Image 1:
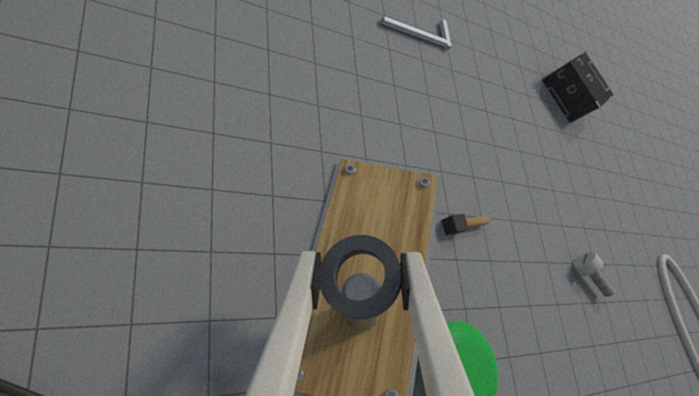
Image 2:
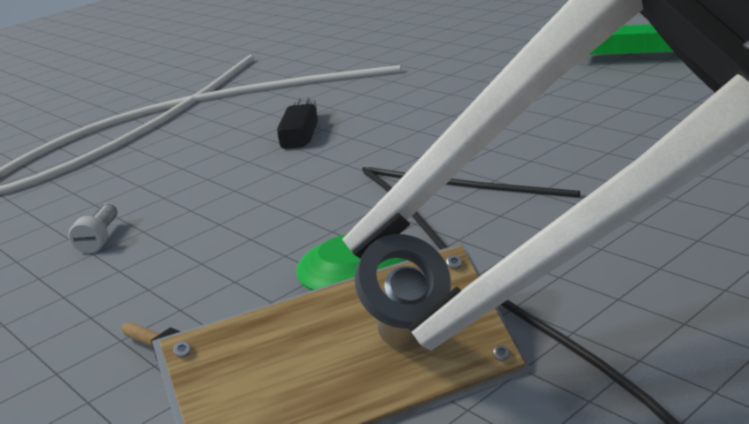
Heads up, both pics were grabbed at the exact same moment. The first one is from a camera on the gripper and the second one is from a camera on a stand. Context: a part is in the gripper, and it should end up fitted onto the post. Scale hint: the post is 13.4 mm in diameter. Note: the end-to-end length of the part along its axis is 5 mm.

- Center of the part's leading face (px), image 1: (361, 278)
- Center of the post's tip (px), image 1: (361, 290)
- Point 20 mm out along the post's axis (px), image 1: (362, 268)
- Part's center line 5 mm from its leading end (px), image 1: (359, 274)
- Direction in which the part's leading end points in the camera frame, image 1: [0.20, 0.41, 0.89]
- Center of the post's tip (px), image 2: (408, 283)
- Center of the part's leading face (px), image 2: (400, 284)
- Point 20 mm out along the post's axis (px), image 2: (417, 245)
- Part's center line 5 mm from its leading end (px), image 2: (405, 277)
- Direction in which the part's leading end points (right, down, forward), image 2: [-0.25, 0.47, 0.85]
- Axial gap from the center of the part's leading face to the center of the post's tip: 2.7 mm
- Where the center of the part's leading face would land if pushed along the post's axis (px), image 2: (399, 289)
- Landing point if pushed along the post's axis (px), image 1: (361, 281)

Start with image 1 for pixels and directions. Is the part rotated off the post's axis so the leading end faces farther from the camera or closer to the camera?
Farther

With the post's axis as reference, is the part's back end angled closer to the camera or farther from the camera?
Closer

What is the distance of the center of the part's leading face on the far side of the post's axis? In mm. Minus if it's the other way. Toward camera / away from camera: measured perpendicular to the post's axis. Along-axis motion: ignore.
3.3

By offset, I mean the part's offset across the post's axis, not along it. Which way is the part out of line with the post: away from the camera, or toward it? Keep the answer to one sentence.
It is out of line away from the camera.

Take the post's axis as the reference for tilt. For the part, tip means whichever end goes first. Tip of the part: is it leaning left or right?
Right.

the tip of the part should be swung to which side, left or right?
left

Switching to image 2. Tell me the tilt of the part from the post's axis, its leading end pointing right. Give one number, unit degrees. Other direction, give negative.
-11

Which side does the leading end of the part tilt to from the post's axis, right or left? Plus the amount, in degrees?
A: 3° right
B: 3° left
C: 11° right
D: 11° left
D
